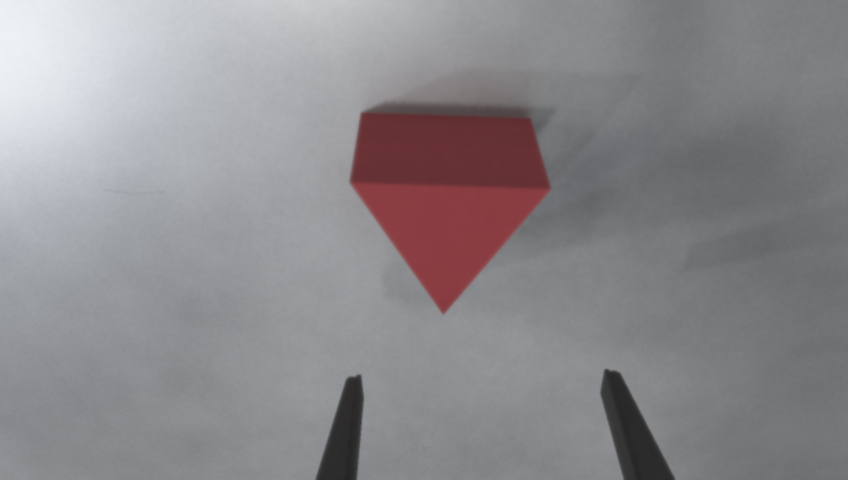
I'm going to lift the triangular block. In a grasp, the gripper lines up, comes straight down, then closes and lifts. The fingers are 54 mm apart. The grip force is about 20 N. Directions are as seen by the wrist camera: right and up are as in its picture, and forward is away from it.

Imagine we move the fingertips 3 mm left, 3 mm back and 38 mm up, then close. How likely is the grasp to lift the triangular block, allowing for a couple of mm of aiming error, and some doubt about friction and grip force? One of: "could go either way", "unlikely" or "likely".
could go either way
